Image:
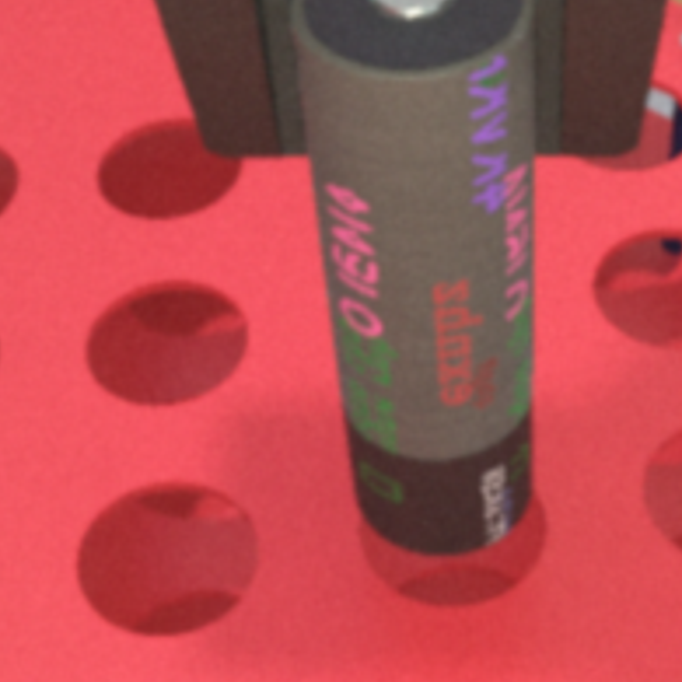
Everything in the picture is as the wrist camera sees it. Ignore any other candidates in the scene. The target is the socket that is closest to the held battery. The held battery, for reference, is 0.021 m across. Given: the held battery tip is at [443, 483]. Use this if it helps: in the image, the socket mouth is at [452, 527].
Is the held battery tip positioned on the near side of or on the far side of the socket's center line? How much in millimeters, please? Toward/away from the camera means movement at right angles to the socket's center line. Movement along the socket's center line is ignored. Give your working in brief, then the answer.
Tip at [443, 483], socket at [452, 527]
Gap along the axis ≈ 8.7 mm
Pushed straight in, it lands at [446, 525]
Its miss has a component of 2.5 px to the far side
Scale that way ≈ 6.79 px/mm
Offset = 2.5 / 6.79 = 0.4 mm
So: 0.4 mm to the far side

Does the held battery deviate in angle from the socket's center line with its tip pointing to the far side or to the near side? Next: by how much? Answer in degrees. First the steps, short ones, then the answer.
If it were straight, the held battery would be seen about 36° from end-on
It's seen about 36° from end-on
Its back end leans 36 - 36 = 0°
So: 0 degrees

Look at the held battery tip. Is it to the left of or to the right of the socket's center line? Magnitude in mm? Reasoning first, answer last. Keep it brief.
Tip at [443, 483], socket at [452, 527]
Gap along the axis ≈ 8.7 mm
Pushed straight in, it lands at [446, 525]
Its miss has a component of 6.0 px left
Scale that way ≈ 8.28 px/mm
Offset = 6.0 / 8.28 = 0.7 mm
So: 0.7 mm left
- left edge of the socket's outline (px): [359, 532]
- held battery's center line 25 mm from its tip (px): [433, 344]
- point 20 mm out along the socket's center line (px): [446, 427]
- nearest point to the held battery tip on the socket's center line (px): [450, 485]
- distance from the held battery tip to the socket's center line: 0.8 mm
